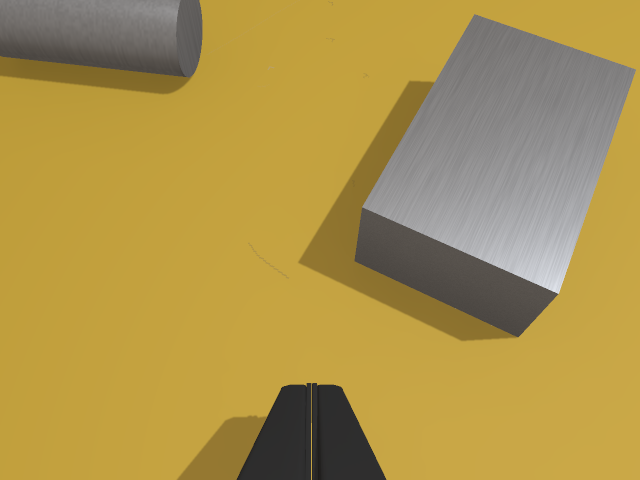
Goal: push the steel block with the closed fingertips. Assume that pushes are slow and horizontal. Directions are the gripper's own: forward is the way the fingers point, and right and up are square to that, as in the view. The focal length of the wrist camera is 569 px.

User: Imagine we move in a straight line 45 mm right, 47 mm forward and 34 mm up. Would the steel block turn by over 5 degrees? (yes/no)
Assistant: no

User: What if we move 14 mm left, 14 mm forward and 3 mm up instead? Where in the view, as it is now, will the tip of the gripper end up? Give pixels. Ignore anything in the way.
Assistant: (257, 349)

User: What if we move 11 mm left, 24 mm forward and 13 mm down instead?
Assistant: (272, 373)

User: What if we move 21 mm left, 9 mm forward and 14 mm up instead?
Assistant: (226, 325)

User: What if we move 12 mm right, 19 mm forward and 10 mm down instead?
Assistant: (353, 376)

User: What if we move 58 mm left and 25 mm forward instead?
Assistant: (106, 335)
